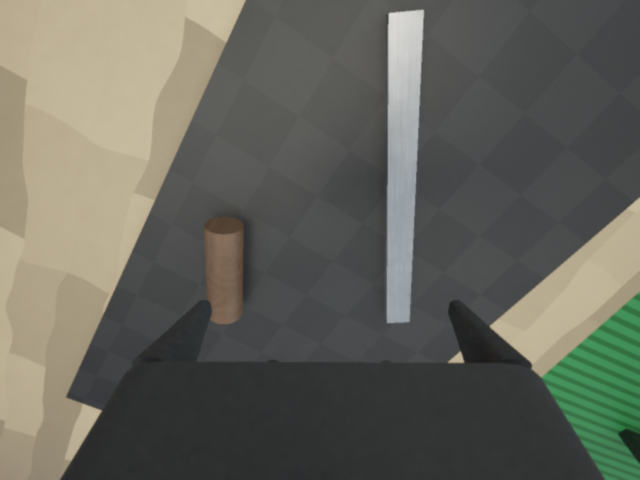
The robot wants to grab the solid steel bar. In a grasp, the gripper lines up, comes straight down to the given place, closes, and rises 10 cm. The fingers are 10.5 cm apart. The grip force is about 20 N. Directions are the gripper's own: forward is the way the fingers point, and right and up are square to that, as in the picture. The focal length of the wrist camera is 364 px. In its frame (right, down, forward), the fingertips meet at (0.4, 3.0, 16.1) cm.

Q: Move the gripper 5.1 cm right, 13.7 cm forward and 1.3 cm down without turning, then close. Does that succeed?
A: Yes

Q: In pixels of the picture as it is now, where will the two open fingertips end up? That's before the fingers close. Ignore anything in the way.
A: (326, 208) and (460, 207)
